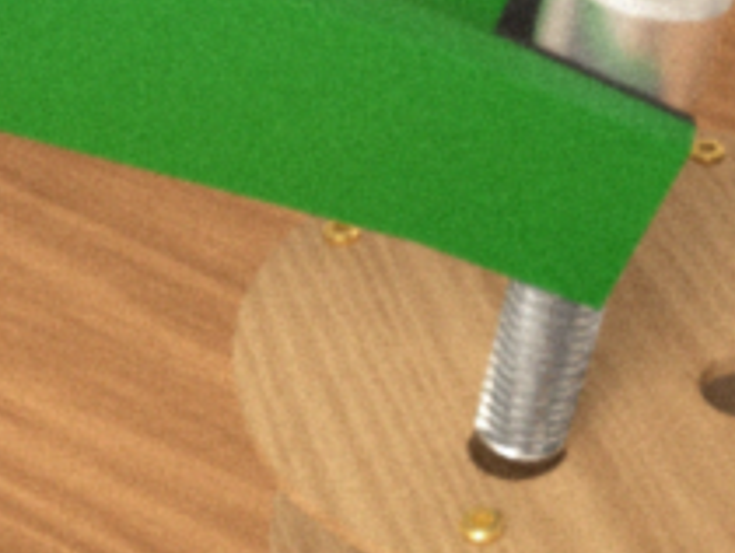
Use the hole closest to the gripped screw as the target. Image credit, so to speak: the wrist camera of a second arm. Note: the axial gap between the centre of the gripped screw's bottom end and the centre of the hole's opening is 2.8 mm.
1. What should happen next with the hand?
Swing the gripped screw's back end 13.1° left, pivoting on its tip. Then guide it straight in.
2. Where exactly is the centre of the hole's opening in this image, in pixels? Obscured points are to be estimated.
[518, 445]
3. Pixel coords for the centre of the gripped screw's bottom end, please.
[520, 429]
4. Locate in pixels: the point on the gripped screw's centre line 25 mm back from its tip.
[562, 272]
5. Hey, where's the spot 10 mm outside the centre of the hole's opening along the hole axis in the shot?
[515, 385]
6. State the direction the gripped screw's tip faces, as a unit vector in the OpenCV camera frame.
[-0.21, 0.71, 0.67]
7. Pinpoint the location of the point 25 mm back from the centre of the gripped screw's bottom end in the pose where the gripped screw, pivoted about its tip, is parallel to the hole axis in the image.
[513, 266]
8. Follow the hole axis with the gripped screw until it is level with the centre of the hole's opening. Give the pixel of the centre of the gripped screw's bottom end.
[520, 445]
